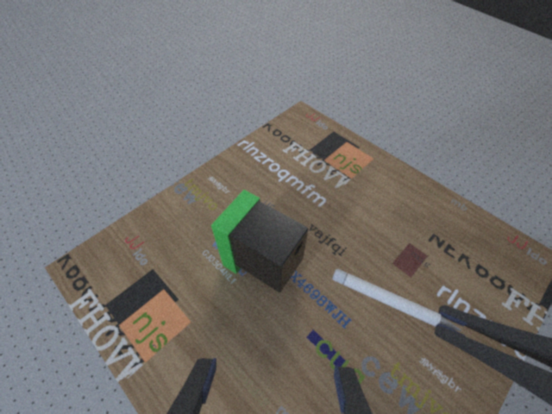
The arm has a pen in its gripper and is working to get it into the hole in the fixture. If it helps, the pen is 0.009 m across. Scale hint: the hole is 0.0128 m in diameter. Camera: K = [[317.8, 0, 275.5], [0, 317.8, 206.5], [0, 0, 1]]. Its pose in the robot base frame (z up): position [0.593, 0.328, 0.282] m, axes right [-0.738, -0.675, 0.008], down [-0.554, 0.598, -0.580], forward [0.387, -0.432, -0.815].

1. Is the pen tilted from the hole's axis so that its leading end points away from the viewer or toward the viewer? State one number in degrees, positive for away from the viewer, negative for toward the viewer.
-3
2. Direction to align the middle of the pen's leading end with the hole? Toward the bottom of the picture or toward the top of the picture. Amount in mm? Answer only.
Up, 3 mm
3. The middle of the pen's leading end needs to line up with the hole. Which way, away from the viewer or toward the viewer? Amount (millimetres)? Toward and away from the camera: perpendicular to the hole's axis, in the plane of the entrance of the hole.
Can't tell exactly from this view: somewhere between 0 mm and 17 mm away. I'd look again from closer, or from another side.
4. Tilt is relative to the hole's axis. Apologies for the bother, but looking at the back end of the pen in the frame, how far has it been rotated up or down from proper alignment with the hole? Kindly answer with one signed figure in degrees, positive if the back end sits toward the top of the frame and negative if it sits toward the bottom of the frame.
+6°
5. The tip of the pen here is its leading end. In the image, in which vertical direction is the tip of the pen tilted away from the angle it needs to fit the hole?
Down
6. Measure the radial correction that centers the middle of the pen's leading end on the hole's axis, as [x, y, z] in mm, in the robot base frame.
[0.6, -3.9, -1.5]
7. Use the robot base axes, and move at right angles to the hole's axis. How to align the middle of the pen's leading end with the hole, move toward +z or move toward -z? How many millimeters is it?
-z, 1 mm
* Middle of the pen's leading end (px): [334, 273]
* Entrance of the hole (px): [298, 248]
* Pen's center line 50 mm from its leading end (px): [400, 303]
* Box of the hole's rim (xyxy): [294, 241, 302, 255]
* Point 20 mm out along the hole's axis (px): [320, 261]
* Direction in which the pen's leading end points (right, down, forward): [-0.90, -0.37, 0.25]
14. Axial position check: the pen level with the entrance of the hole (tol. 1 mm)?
No
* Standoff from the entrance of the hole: 33 mm
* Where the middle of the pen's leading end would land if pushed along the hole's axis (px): [295, 251]
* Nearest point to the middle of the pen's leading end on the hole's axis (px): [336, 270]
